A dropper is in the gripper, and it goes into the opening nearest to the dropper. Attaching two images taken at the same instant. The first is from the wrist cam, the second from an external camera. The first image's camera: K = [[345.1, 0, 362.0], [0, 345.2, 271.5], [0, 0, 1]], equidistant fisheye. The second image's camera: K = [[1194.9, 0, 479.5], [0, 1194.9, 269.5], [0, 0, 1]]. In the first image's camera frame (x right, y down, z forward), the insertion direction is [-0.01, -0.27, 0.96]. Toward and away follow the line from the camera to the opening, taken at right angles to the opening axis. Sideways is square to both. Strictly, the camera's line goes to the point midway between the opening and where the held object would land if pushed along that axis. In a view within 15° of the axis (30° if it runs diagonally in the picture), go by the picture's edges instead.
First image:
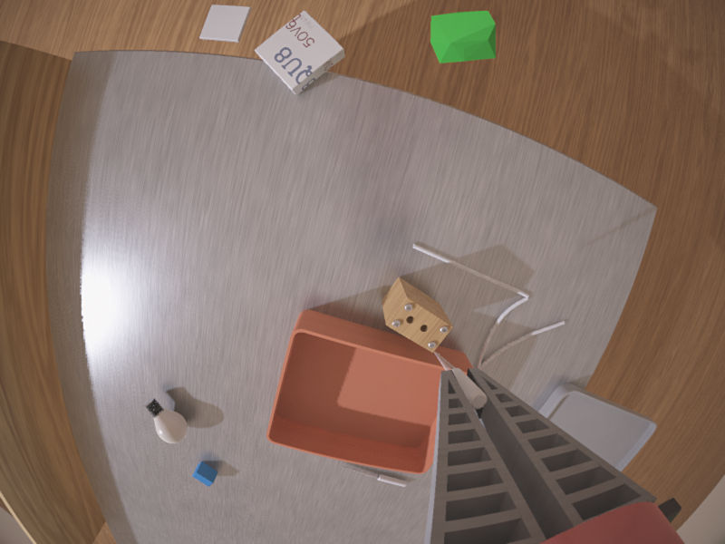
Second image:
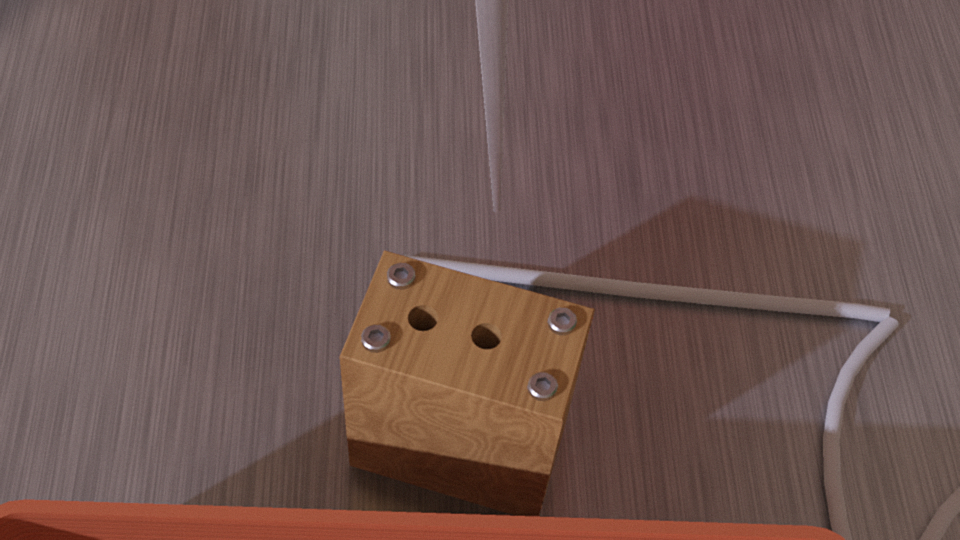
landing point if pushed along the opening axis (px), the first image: (424, 326)
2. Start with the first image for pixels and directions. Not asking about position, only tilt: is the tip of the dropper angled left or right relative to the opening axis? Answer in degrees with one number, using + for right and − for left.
-6
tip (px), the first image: (435, 352)
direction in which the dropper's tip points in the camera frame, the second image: [0.03, 0.74, 0.67]
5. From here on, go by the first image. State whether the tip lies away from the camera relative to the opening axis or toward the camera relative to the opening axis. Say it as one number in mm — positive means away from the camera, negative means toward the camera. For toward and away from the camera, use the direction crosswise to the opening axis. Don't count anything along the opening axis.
-1.4
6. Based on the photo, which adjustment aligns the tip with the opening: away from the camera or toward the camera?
away
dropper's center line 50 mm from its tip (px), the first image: (456, 375)
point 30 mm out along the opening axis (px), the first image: (432, 347)
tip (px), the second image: (496, 210)
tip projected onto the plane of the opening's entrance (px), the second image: (483, 329)
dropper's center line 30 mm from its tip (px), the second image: (493, 57)
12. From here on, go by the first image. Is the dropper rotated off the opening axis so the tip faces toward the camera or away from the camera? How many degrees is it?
away, 14°
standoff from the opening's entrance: 39.7 mm
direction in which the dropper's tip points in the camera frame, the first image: [-0.01, -0.01, 1.00]
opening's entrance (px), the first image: (424, 328)
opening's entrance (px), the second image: (486, 336)
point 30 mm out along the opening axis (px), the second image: (496, 249)
